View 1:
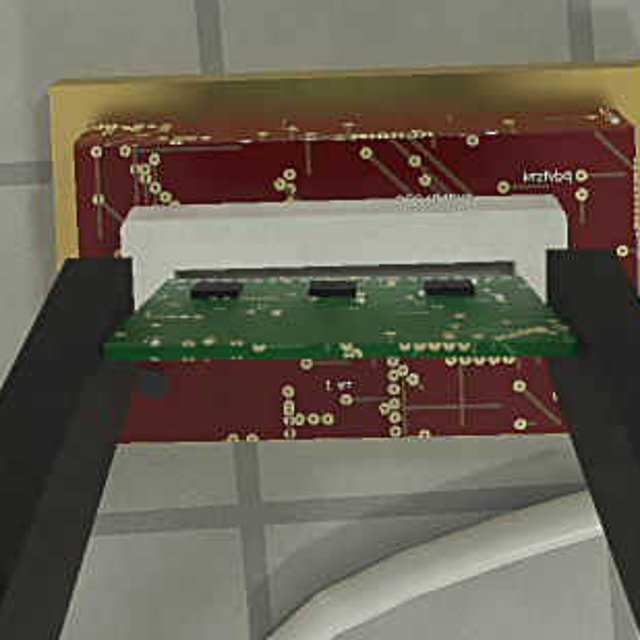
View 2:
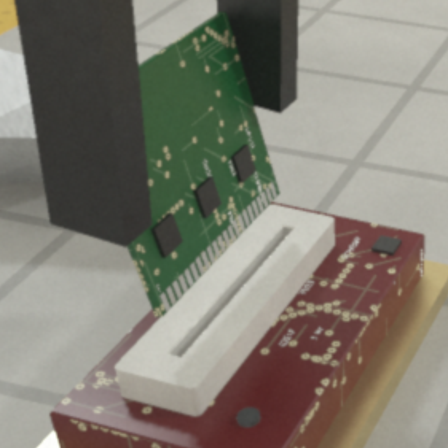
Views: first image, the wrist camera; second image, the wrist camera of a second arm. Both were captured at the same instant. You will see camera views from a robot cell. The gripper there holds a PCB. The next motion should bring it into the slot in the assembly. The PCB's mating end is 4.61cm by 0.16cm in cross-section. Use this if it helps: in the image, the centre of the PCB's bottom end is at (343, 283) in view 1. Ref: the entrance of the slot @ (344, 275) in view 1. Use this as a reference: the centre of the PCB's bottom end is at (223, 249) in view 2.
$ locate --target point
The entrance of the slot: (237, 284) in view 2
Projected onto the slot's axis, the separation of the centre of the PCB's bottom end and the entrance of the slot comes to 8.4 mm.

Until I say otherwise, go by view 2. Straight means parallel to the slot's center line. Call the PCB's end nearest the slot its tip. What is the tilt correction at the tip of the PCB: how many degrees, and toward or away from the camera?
6° away from the camera
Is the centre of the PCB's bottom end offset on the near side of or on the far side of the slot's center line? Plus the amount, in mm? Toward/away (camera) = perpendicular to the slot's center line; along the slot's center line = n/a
far side, 1.0 mm
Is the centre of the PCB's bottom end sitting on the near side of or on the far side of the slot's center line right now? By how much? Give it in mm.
far side, 1.0 mm
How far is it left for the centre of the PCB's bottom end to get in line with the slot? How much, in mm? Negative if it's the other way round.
-1.8
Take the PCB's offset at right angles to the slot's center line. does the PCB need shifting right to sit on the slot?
yes
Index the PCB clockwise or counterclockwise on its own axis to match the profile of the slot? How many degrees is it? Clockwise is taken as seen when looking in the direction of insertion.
counterclockwise, 1°
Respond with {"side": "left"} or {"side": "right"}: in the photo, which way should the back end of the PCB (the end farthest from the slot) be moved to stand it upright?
{"side": "right"}
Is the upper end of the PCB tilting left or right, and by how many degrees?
Left, 10 degrees
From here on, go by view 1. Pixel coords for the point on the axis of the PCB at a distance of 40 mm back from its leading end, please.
(338, 345)
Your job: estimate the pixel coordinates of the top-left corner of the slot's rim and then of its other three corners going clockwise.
(173, 271), (515, 262), (515, 280), (174, 289)
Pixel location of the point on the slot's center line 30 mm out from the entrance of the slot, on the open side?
(346, 368)
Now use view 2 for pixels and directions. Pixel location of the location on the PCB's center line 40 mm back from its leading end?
(160, 67)
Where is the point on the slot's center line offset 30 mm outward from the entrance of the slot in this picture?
(222, 159)
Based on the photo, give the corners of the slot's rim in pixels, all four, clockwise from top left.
(283, 225), (293, 227), (180, 355), (168, 352)
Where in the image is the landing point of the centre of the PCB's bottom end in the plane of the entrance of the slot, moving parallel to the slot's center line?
(228, 282)
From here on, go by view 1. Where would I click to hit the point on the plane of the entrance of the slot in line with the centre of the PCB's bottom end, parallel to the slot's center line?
(342, 261)
